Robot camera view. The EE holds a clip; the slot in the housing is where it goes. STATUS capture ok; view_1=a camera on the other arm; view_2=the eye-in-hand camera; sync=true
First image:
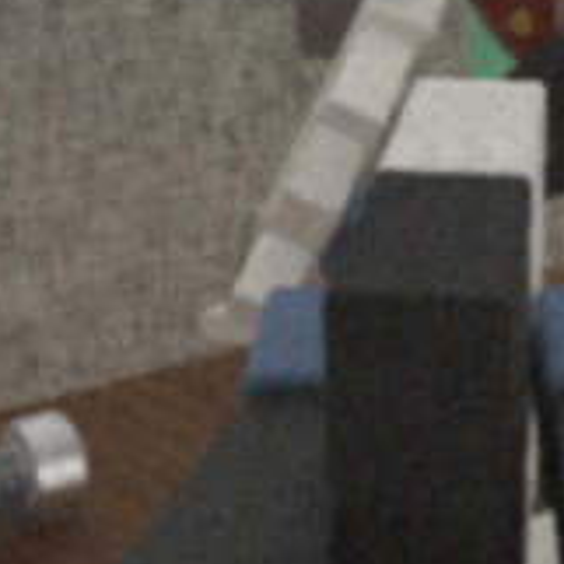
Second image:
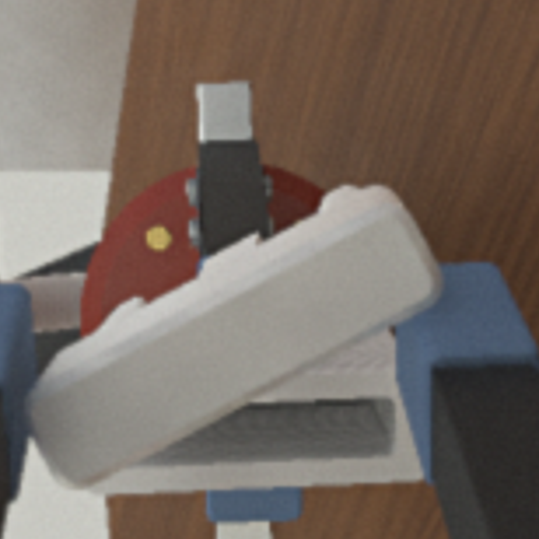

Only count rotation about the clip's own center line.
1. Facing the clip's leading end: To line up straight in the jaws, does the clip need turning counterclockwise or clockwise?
counterclockwise
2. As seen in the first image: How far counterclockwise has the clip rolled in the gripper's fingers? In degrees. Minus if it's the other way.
-26.0
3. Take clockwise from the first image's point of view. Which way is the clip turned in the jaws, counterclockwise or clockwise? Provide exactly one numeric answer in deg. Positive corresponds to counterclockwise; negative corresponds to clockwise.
-26.0
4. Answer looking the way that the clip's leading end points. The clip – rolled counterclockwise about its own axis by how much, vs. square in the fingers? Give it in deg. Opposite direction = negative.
26.0
